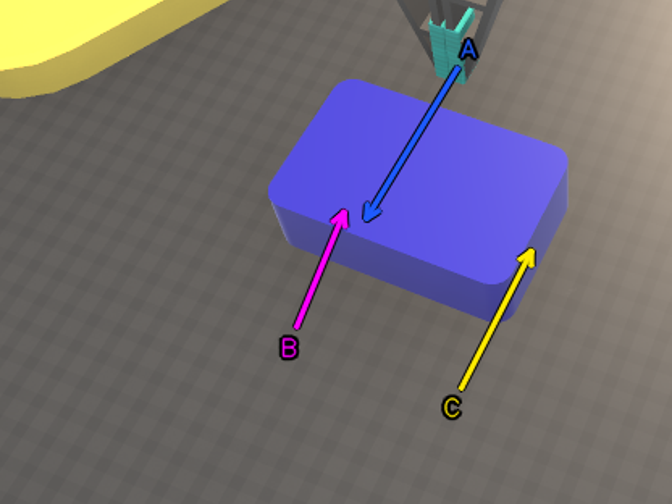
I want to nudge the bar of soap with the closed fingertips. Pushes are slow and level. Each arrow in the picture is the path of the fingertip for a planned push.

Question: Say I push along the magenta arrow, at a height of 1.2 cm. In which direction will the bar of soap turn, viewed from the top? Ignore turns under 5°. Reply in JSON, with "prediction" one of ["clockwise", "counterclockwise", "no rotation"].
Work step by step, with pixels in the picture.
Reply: The push goes from (296, 327) to (344, 212).
In the picture, it goes mostly up.
The center of mass is at (422, 197).
The push's line passes left of the center of mass.
Pushing up, left of the center of mass, turns it clockwise.
Answer: {"prediction": "clockwise"}
